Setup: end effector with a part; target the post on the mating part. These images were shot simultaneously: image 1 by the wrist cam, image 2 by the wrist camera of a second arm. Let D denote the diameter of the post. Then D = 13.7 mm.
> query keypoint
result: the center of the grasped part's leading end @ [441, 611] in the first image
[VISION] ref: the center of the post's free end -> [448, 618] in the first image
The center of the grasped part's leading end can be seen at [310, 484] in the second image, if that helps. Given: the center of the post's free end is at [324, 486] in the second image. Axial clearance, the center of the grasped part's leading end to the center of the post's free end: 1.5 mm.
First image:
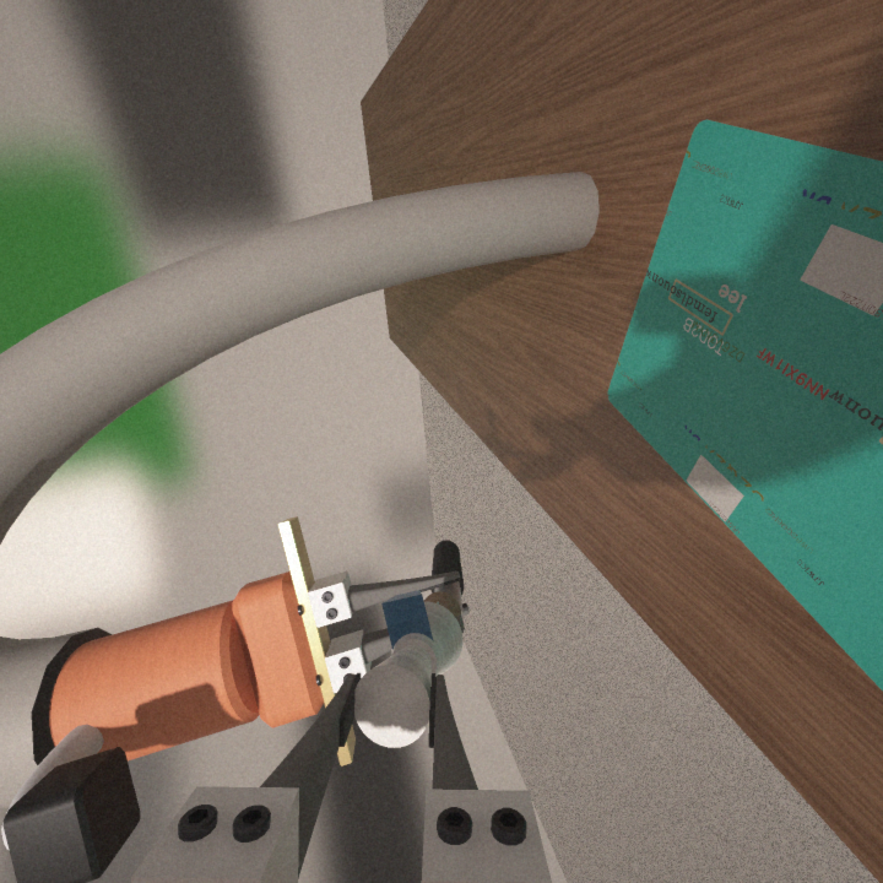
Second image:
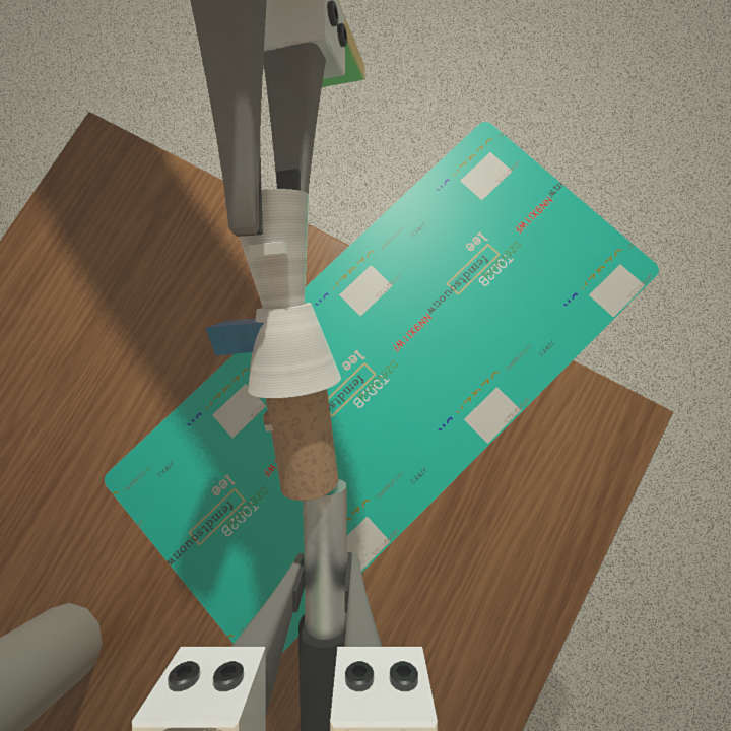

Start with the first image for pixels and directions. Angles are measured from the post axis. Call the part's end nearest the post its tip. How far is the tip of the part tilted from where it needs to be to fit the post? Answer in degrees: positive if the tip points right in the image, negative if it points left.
+9°
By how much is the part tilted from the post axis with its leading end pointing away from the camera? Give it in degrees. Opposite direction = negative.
3
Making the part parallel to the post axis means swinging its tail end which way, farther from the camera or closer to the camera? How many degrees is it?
3° farther
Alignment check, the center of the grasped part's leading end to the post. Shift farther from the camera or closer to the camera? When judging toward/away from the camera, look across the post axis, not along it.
farther
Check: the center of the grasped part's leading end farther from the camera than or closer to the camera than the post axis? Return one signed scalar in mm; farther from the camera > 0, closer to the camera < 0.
-3.6
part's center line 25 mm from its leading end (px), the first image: [430, 631]
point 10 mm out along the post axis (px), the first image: [448, 627]
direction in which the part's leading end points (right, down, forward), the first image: [0.16, 0.07, 0.99]
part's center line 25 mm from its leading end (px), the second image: [299, 408]
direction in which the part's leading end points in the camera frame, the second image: [0.10, 0.97, 0.24]
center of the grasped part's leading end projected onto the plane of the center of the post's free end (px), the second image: [310, 489]
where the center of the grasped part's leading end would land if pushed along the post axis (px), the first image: [441, 610]
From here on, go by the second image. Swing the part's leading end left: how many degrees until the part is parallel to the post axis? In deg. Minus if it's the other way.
6
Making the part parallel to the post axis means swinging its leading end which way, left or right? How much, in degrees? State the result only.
6° left
